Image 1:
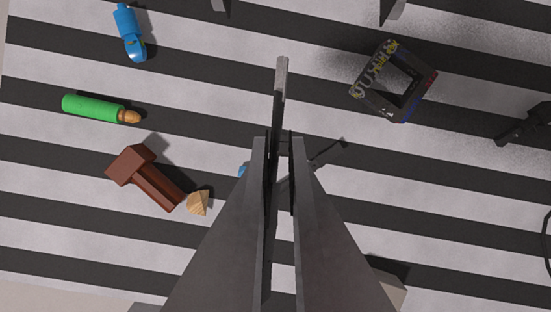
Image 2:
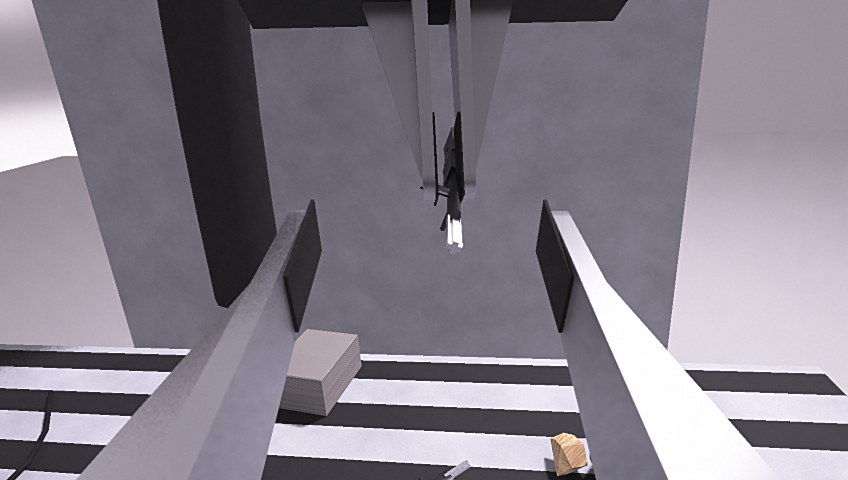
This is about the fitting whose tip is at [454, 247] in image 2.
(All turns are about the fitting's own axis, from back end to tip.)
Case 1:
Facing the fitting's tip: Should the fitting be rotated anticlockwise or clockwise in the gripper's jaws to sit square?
Anticlockwise

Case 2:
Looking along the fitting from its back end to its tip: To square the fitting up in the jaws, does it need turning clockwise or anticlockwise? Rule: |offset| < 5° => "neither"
Clockwise
